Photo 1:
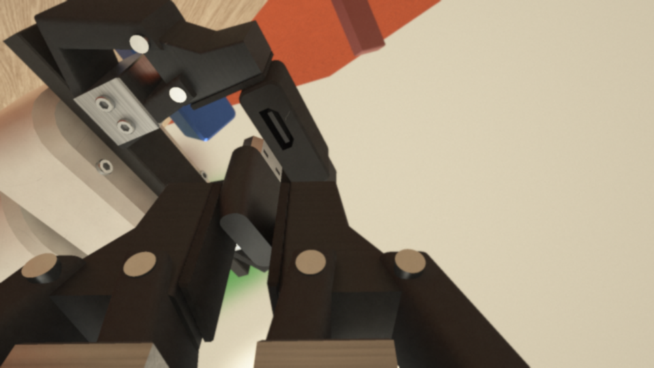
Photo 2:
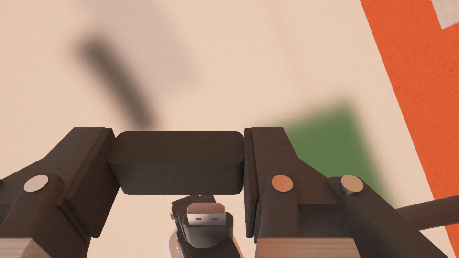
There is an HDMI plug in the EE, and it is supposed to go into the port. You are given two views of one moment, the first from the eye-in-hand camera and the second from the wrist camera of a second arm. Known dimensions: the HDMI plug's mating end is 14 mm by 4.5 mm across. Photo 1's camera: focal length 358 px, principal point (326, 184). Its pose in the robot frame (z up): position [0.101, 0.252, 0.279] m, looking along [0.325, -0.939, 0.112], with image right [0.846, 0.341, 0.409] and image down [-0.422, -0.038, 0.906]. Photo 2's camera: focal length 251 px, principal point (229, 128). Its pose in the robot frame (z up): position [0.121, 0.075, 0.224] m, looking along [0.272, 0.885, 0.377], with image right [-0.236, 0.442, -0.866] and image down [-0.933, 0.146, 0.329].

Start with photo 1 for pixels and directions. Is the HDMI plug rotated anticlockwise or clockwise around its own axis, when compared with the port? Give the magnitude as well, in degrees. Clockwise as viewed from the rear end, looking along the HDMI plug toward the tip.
0 deg
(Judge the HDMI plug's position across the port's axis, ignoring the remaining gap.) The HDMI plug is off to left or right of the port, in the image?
Left
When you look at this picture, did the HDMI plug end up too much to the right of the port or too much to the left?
left
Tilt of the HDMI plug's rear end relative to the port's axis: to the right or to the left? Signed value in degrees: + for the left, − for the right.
-1
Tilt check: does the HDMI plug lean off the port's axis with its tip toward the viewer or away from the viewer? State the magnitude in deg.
0 deg
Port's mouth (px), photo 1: (278, 129)
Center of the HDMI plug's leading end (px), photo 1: (265, 156)
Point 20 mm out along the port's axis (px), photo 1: (272, 169)
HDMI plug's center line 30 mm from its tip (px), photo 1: (250, 241)
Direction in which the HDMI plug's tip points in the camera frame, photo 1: [-0.03, -0.63, 0.78]
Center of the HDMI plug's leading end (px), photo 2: (206, 207)
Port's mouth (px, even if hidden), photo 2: (200, 179)
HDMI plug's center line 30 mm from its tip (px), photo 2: (210, 241)
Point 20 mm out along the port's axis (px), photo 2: (204, 210)
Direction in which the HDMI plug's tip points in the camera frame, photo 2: [0.00, -0.73, -0.69]
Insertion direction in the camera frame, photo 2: [0.00, -0.73, -0.68]
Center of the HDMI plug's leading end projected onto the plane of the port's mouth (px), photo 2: (203, 184)
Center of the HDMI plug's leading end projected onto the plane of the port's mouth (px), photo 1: (271, 127)
